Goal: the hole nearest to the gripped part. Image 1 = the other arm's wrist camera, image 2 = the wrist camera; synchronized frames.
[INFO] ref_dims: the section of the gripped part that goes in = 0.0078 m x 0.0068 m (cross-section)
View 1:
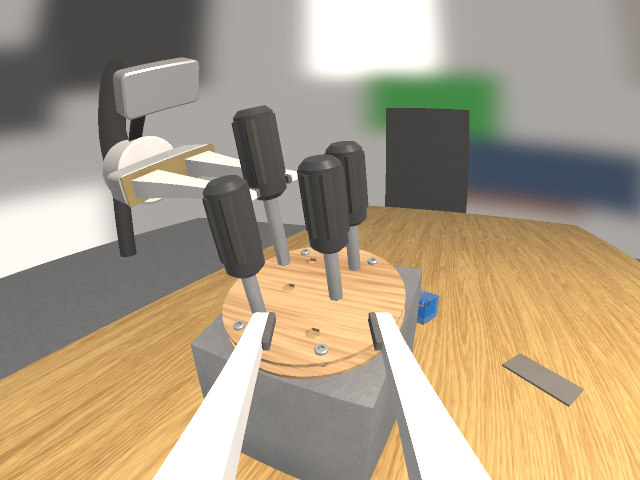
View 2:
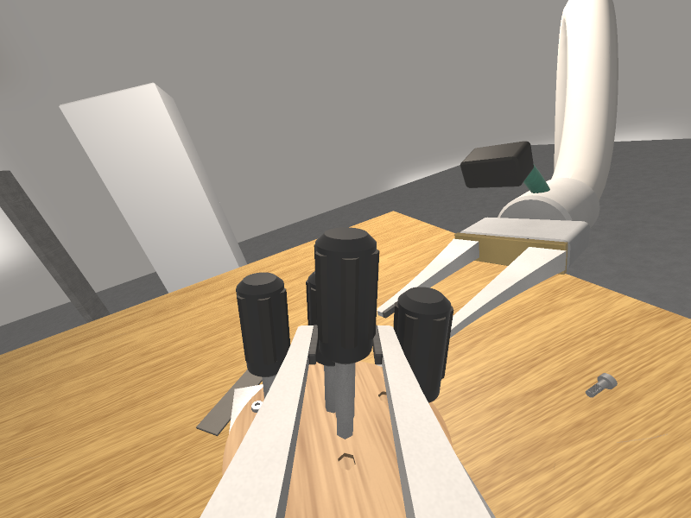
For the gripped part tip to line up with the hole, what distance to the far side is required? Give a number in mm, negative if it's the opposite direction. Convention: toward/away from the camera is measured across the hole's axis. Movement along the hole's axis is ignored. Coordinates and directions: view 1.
-0.3
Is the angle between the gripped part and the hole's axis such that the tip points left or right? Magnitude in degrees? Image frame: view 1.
right, 1°
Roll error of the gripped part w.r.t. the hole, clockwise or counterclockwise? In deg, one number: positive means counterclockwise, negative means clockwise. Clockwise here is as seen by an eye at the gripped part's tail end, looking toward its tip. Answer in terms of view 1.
-14
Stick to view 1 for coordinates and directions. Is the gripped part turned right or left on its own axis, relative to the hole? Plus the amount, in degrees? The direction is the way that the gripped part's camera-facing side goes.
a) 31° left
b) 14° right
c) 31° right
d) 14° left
d
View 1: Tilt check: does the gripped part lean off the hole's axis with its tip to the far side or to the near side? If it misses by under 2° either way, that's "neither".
neither
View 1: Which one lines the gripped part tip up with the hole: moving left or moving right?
left
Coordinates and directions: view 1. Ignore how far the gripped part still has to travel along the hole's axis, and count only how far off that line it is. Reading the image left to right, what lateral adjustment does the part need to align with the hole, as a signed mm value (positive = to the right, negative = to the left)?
-0.7 mm
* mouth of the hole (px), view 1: [288, 287]
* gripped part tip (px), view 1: [284, 263]
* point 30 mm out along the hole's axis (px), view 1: [279, 244]
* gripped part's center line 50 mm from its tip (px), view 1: [266, 181]
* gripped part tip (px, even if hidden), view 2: [345, 431]
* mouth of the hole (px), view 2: [346, 461]
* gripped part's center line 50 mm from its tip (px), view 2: [345, 334]
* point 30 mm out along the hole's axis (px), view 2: [346, 410]
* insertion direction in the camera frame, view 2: [0.00, 0.94, 0.34]
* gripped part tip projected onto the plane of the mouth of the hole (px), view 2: [345, 460]
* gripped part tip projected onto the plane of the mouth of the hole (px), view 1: [289, 286]
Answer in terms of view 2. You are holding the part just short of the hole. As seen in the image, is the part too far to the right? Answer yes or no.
No
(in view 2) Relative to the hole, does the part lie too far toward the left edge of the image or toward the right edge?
It lies too far toward the left edge.
